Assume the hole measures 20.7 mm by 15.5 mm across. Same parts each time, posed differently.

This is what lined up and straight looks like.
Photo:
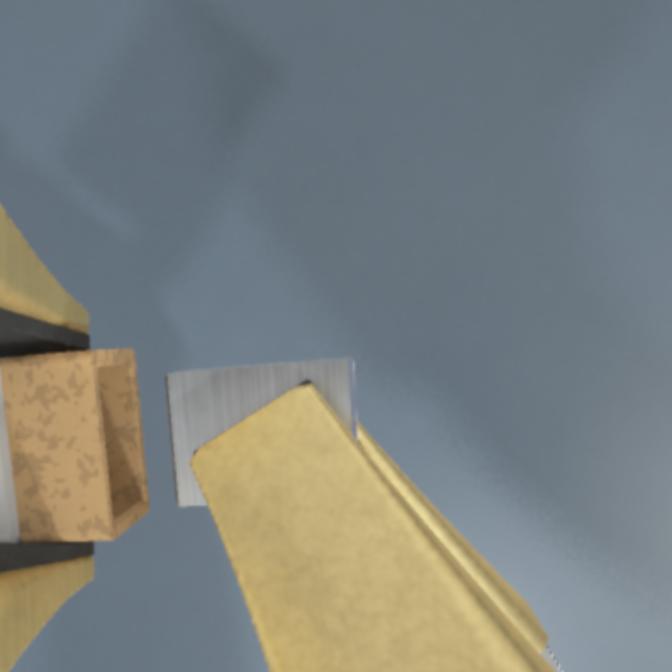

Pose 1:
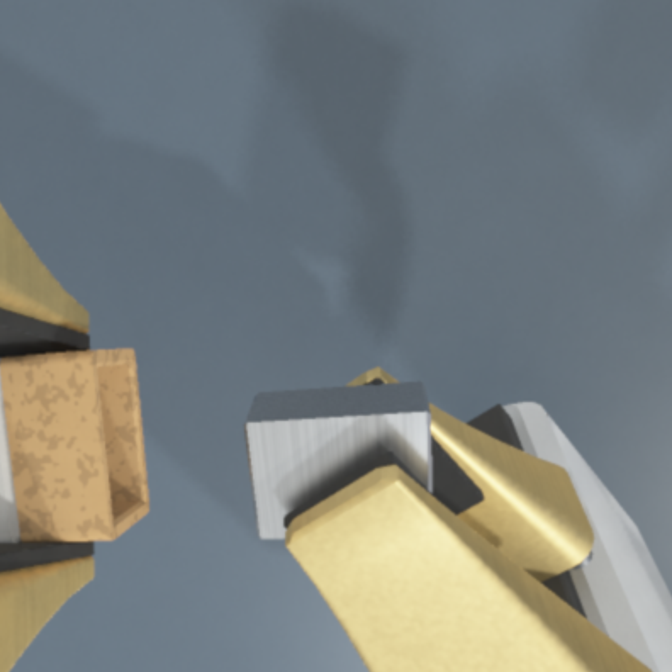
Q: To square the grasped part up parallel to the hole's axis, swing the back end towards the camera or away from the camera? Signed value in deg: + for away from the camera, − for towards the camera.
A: 1
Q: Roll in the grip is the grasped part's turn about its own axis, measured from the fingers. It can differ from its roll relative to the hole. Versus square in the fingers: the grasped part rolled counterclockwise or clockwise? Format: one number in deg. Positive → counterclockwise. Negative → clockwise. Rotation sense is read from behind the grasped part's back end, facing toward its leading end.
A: -14
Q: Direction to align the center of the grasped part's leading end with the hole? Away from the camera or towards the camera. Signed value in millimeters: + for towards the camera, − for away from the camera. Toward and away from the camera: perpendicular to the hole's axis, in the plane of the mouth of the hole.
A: 6.2
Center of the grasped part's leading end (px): (255, 464)
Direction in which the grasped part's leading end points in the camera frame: [-0.98, 0.04, 0.21]

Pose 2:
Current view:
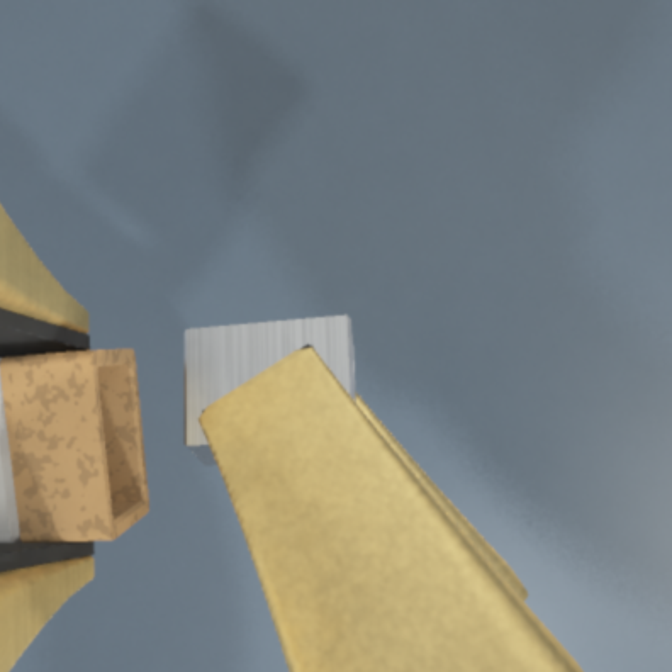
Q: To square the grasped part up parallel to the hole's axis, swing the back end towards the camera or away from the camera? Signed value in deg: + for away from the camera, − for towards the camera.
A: 0
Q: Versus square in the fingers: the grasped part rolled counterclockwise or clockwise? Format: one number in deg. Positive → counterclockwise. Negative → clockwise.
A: -20
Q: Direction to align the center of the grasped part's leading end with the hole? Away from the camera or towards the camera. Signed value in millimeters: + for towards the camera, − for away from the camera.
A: 10.6
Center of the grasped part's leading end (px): (192, 400)
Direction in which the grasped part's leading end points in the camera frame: [-0.98, 0.05, 0.20]

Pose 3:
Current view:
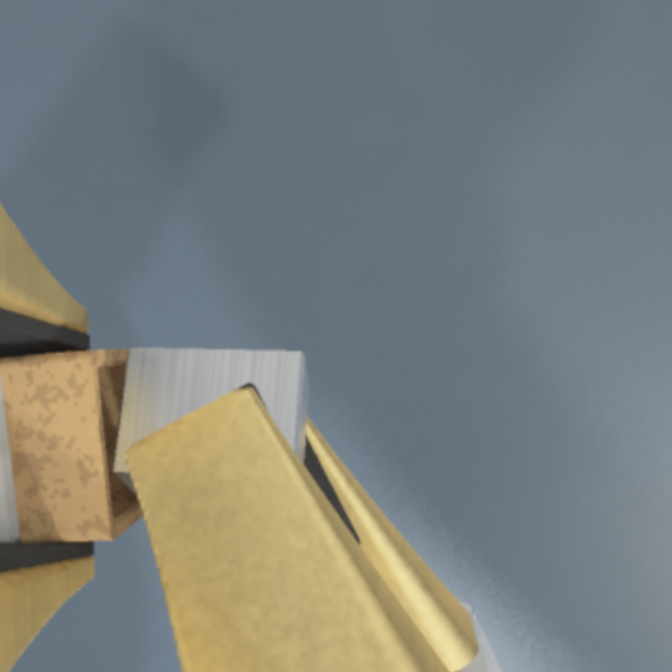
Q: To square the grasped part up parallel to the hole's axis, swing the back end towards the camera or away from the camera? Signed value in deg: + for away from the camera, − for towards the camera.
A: 0
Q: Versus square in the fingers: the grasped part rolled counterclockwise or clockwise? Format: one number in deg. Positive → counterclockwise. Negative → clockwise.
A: -26
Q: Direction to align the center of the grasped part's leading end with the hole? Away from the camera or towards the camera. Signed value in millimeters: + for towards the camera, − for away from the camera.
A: 0.2
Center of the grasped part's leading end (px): (130, 424)
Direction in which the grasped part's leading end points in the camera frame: [-0.98, -0.05, 0.18]
